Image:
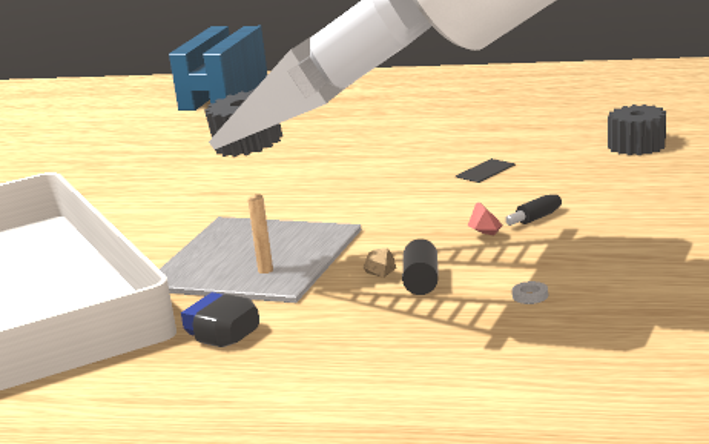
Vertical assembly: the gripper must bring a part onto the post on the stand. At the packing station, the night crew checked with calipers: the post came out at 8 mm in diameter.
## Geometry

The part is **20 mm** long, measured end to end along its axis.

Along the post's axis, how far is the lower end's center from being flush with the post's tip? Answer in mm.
28 mm

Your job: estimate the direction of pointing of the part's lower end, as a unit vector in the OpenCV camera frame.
[0.20, 0.82, 0.53]

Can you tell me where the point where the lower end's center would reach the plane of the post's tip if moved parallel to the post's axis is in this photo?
(256, 197)

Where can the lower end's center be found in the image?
(249, 143)

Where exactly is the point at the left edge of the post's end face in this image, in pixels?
(247, 198)

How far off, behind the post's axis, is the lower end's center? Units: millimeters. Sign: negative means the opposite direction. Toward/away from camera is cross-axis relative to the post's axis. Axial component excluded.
0

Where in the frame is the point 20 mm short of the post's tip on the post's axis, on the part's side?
(249, 158)

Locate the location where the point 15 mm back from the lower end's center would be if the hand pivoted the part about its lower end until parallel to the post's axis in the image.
(244, 113)

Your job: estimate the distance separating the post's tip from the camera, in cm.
66.9 cm

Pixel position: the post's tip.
(255, 197)
